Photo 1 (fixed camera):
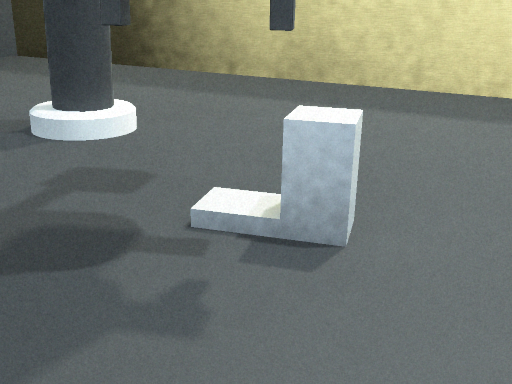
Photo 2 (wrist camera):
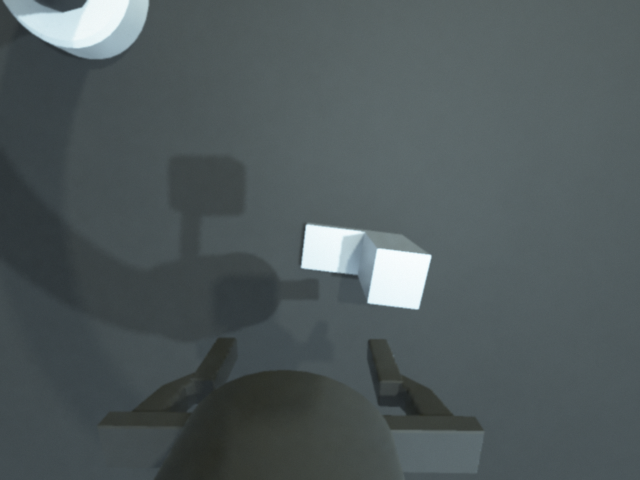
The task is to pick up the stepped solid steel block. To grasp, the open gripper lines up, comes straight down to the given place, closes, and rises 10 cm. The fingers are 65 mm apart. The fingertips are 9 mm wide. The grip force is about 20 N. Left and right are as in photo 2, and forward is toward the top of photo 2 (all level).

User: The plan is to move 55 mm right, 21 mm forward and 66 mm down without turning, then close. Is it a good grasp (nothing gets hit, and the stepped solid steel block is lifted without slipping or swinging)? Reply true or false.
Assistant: true
